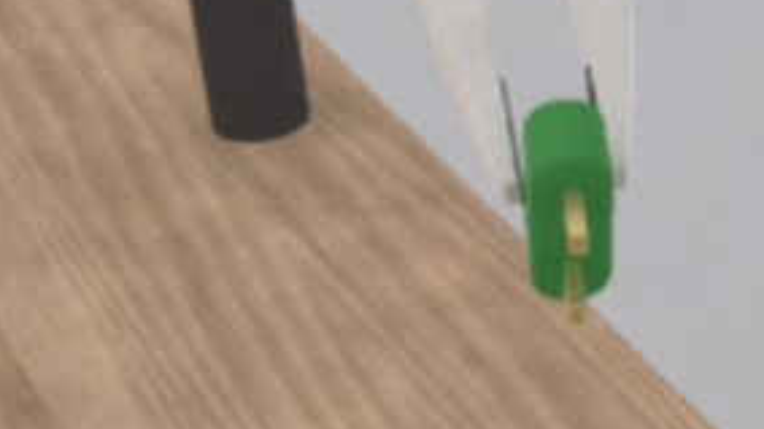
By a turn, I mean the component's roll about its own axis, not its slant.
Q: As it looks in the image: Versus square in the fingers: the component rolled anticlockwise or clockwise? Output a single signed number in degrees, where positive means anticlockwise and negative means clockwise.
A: -5

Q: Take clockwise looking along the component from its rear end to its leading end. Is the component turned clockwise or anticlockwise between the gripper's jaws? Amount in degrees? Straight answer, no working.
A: Anticlockwise, 5°

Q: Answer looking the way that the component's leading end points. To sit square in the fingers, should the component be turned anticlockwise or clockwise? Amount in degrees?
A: Clockwise, 5°

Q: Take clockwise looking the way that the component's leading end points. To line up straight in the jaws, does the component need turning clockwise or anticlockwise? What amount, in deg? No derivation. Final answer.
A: Clockwise, 5°
